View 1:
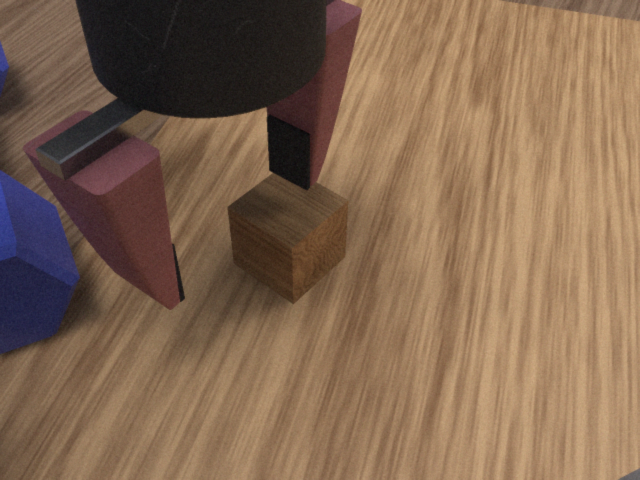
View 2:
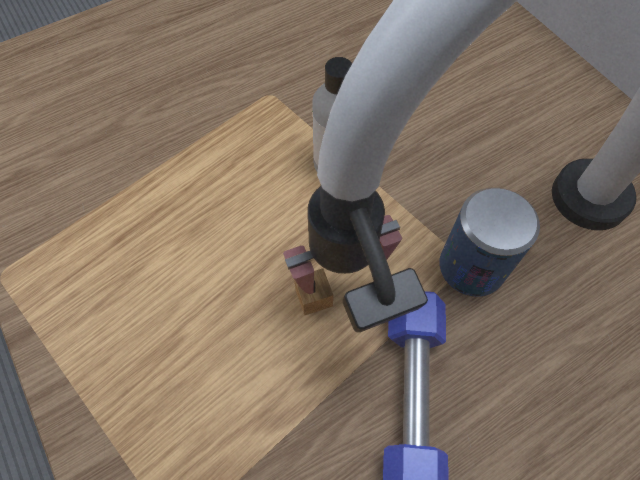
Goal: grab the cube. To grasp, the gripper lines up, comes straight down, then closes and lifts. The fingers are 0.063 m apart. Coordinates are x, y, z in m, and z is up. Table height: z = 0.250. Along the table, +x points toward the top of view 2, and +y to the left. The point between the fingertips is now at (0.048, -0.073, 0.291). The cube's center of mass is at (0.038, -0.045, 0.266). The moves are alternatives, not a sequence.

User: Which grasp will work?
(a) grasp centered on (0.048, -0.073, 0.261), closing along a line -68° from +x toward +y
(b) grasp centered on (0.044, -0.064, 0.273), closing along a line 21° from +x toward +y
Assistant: (b)

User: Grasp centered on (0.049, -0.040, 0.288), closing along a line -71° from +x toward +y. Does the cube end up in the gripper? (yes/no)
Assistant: no

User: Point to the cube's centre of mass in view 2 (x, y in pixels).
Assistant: (313, 292)

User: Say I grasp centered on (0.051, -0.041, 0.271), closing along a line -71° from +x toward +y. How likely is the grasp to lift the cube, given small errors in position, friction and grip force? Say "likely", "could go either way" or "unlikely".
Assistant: likely

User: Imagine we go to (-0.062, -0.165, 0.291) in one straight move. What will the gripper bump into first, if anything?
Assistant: The dumbbell

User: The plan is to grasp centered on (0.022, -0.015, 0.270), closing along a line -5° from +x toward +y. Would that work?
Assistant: No

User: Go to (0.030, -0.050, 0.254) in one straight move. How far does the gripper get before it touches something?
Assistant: About 0.012 m

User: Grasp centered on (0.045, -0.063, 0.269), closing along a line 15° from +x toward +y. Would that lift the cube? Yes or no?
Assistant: Yes

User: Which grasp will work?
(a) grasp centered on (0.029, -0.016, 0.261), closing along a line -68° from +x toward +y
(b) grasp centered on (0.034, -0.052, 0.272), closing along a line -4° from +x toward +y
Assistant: (b)
